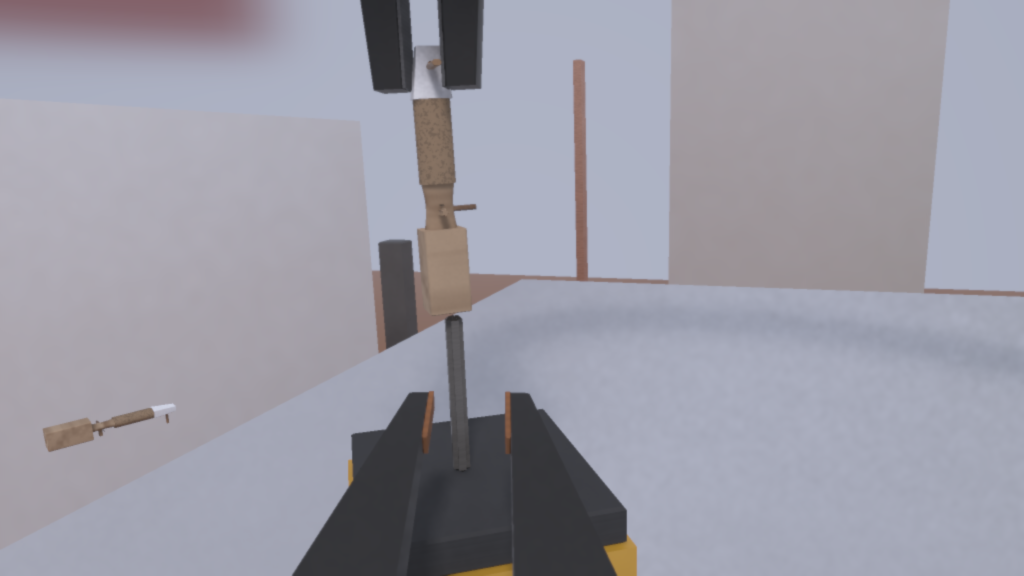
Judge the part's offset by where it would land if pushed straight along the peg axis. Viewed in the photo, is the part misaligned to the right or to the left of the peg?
Left
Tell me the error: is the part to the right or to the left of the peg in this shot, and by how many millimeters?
To the left, 1.7 millimeters
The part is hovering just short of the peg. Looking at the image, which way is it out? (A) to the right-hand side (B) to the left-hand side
B
